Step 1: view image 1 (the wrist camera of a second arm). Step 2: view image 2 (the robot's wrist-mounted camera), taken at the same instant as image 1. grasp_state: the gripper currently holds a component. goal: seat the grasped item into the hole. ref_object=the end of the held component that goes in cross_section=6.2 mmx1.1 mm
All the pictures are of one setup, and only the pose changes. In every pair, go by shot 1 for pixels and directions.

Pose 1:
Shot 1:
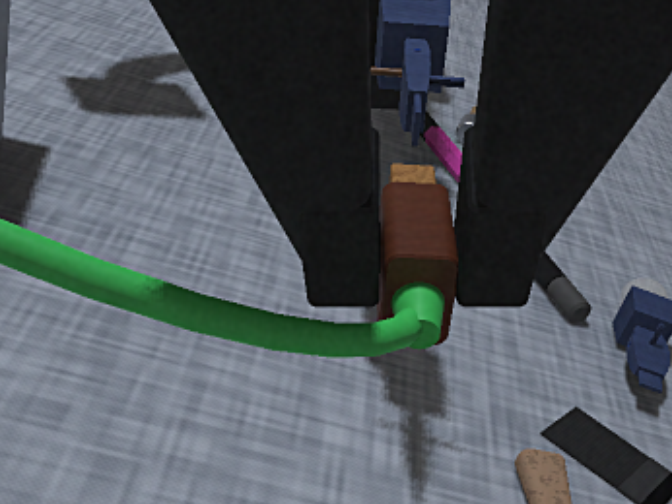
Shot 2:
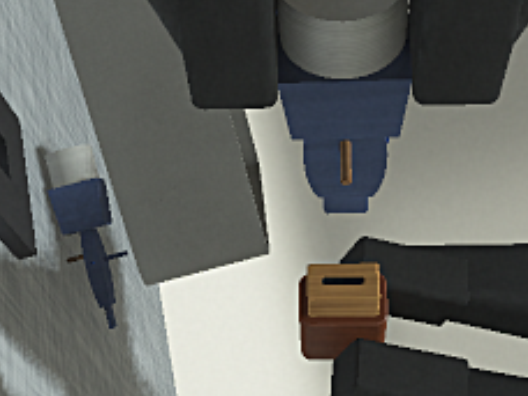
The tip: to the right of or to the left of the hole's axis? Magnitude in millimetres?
Right, 2.2 mm
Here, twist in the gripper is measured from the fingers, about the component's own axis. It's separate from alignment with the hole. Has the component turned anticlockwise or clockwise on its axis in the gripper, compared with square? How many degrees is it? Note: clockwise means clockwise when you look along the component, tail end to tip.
Clockwise, 0.4°
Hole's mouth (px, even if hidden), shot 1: [408, 198]
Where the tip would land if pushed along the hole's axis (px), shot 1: [424, 197]
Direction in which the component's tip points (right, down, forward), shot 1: [0.00, 0.66, -0.75]

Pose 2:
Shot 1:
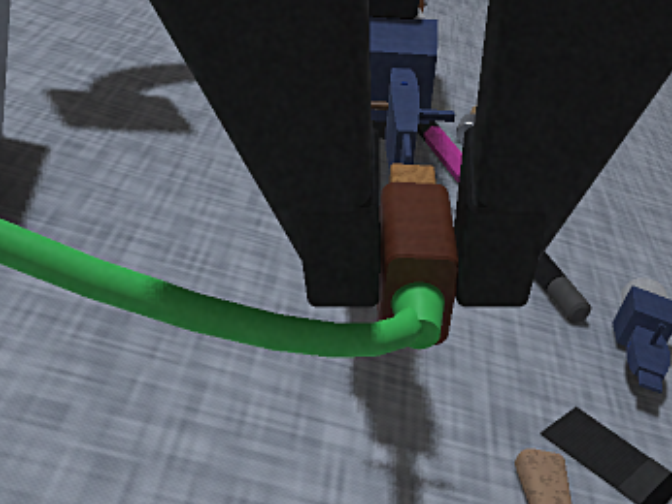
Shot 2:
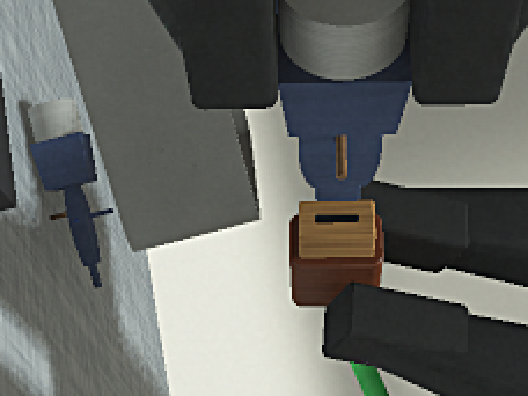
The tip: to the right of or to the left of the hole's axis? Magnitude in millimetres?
0.0 mm
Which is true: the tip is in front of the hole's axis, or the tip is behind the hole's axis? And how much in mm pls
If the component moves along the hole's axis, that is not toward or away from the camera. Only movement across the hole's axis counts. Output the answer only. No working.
0.0 mm
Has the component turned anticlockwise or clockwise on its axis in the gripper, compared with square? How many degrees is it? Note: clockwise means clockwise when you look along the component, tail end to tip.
0.0°
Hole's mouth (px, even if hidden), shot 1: [408, 198]
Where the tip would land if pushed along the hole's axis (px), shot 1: [408, 198]
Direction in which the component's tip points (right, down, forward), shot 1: [0.03, 0.68, -0.73]

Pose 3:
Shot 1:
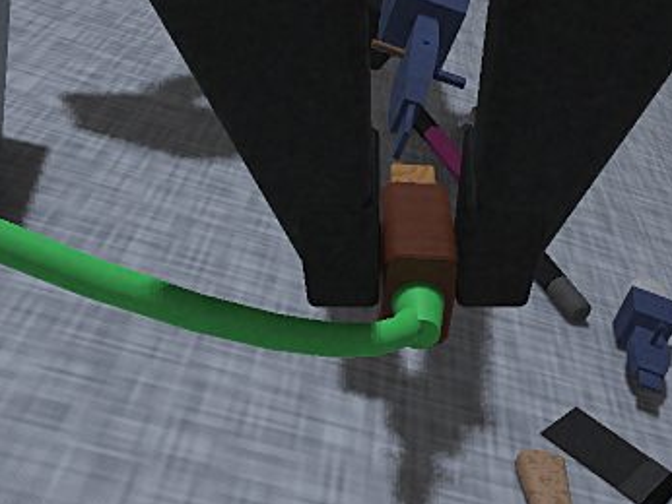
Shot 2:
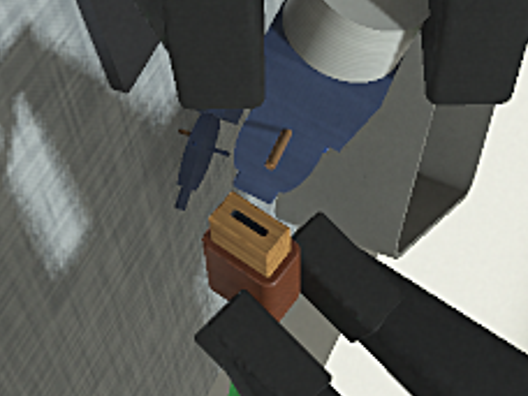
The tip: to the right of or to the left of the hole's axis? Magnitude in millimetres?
Left, 0.4 mm
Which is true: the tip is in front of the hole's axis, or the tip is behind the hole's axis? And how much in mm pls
In front, 1.6 mm
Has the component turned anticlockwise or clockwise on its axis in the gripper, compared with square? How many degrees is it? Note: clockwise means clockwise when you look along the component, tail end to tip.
Clockwise, 23.3°
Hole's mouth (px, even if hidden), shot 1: [408, 198]
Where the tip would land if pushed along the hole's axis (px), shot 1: [405, 188]
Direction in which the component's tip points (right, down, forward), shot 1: [-0.12, 0.82, -0.55]
